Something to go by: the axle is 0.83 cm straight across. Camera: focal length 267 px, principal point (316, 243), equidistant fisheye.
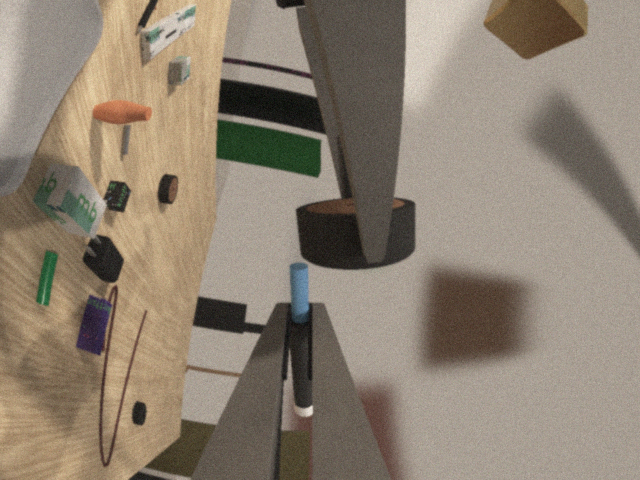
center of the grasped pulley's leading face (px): (357, 248)
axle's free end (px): (298, 266)
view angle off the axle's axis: 65°
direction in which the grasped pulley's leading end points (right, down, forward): [0.09, 0.96, 0.28]
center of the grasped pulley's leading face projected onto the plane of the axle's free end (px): (356, 276)
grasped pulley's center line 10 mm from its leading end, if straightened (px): (359, 224)

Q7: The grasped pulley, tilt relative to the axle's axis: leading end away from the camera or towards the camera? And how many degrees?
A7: 3° towards

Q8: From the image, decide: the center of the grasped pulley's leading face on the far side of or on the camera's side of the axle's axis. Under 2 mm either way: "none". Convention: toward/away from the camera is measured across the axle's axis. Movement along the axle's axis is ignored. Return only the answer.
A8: camera's side

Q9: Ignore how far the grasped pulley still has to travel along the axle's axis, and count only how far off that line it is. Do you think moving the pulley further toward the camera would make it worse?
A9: Yes

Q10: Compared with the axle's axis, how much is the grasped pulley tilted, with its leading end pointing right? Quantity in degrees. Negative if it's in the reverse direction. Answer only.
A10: +5

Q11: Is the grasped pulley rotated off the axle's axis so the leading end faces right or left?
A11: right
